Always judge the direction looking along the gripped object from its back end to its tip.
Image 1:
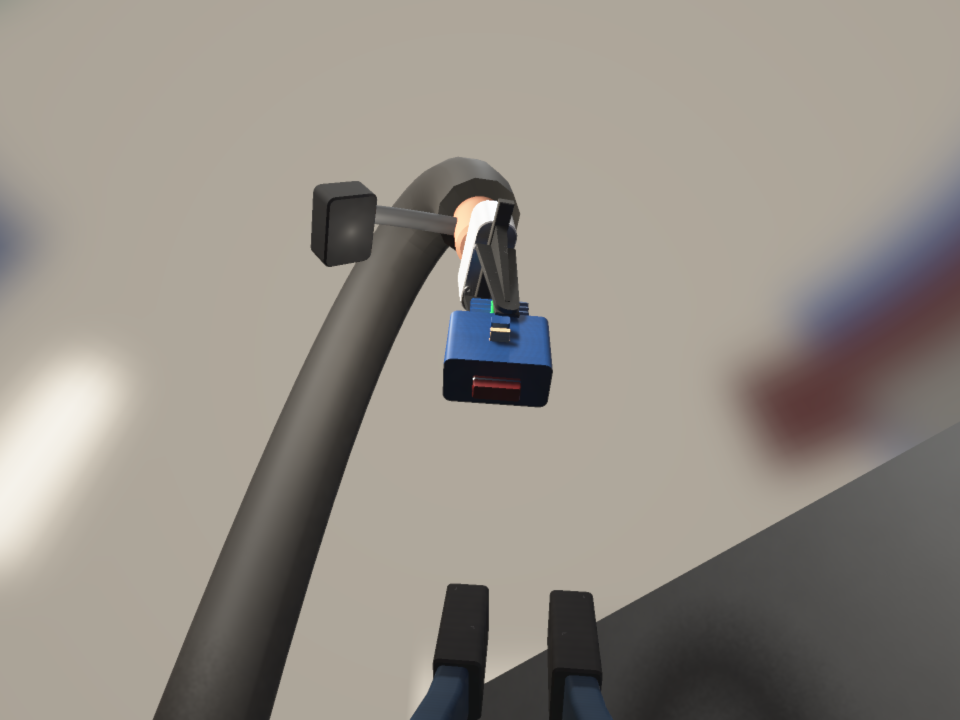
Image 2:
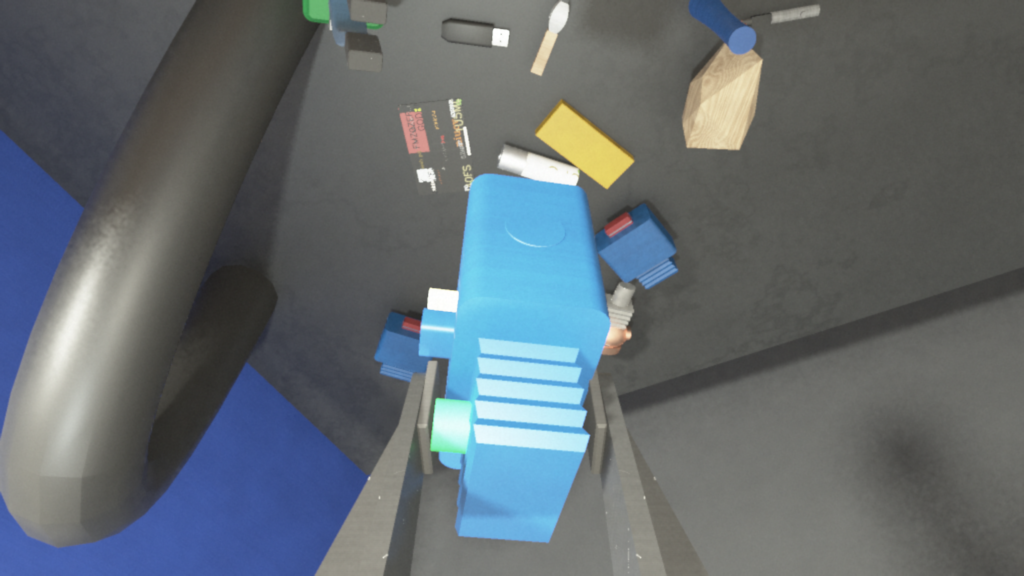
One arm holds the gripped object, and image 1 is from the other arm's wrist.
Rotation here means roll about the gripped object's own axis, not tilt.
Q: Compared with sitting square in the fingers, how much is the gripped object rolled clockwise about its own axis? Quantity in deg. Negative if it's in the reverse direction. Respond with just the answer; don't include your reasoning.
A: 8.7
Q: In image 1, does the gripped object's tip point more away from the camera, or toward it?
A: Toward
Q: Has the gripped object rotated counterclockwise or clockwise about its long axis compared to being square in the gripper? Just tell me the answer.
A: Clockwise
